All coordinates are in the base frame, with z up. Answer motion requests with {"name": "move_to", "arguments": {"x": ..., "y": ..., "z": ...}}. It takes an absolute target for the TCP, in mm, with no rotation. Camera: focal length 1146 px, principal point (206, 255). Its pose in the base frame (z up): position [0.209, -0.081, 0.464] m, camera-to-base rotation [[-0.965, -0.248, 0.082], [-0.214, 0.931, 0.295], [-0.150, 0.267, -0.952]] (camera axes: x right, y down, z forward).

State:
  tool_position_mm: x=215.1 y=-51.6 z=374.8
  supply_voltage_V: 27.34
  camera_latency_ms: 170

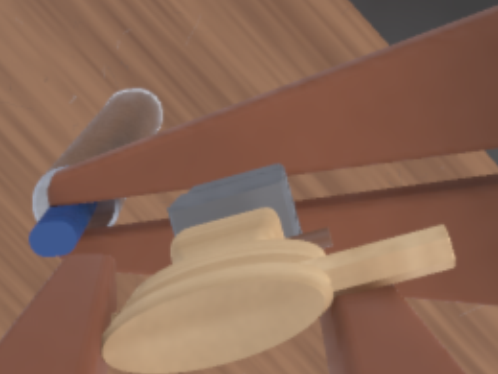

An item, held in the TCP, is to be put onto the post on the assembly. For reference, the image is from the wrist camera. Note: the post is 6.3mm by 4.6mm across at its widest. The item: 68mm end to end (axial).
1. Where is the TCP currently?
x=215.1 y=-51.6 z=374.8

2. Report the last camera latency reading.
170 ms
